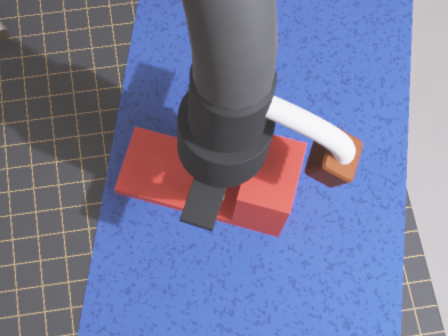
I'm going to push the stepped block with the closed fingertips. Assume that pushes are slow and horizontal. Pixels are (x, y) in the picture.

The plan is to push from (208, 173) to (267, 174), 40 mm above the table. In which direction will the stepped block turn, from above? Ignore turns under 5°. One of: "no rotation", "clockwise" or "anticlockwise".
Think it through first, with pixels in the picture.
In the picture, it goes mostly right.
The center of mass is at (244, 182). Projected to the push's height, it's at (245, 175).
The push's line passes through the center of mass.
Pushing right, through the center of mass, slides it with almost no turn.
Answer: no rotation
